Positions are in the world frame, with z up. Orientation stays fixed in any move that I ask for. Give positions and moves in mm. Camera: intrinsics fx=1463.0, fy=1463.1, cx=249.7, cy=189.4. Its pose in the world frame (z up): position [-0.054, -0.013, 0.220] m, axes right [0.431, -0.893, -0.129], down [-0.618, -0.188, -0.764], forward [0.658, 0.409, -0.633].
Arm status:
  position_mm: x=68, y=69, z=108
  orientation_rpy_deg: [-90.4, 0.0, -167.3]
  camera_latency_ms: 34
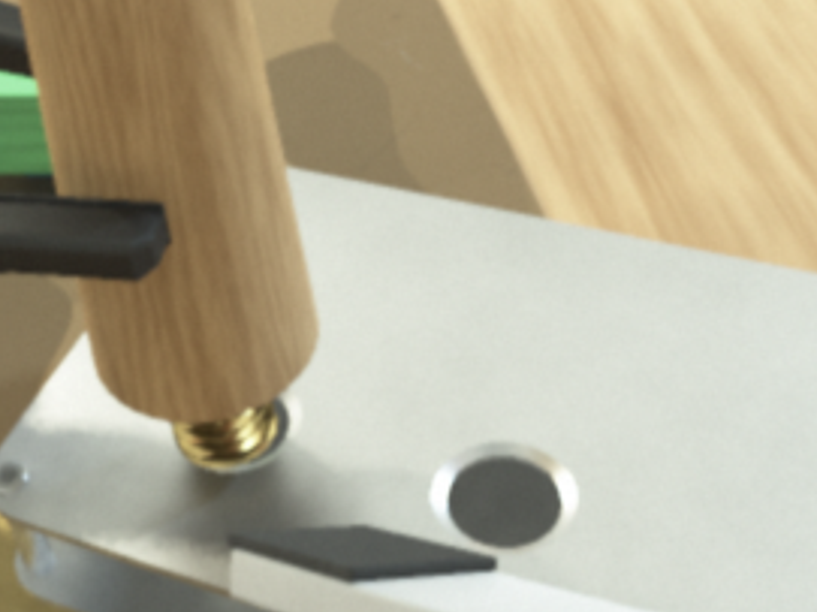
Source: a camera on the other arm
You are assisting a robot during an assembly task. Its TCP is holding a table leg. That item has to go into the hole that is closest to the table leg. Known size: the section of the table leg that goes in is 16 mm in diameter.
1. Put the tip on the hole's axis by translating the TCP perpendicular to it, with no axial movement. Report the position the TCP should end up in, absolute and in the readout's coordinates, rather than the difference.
x=73, y=70, z=108
